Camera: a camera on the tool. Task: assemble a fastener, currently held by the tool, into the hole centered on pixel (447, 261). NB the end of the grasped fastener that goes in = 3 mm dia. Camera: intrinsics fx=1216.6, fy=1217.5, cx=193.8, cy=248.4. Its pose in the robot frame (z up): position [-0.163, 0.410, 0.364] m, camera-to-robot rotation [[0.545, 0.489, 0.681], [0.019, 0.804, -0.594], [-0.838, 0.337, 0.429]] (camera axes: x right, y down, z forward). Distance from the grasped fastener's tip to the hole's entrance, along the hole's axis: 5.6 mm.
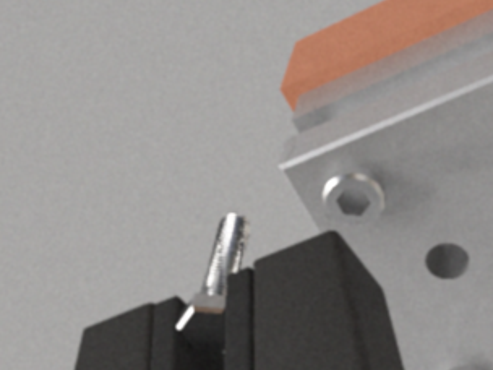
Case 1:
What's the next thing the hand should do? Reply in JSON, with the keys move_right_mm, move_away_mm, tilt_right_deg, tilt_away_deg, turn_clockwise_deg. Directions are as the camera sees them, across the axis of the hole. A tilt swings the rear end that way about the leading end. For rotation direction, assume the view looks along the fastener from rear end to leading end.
{"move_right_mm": 20.3, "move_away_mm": 3.1, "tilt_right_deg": -2, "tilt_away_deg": 0, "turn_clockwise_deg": 0}

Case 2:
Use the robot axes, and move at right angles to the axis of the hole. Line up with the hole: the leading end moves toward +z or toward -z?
-z

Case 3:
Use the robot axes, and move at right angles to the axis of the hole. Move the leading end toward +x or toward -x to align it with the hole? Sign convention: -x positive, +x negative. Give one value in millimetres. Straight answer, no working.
-13

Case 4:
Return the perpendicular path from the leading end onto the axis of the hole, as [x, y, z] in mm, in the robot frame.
[13.3, 5.9, -14.5]

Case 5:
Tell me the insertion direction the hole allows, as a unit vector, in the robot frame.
[0.40, -0.91, 0.00]

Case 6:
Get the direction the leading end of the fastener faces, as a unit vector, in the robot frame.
[0.38, -0.92, 0.03]

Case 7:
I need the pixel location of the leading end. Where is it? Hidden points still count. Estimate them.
(235, 225)

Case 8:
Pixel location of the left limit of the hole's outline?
(425, 257)

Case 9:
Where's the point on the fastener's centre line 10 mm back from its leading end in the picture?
(219, 287)

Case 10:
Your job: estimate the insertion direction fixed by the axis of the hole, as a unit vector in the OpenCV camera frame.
[0.20, -0.54, 0.82]

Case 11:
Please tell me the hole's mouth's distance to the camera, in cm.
12.0 cm

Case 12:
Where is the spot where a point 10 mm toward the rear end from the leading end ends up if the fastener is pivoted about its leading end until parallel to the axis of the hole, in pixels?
(215, 286)
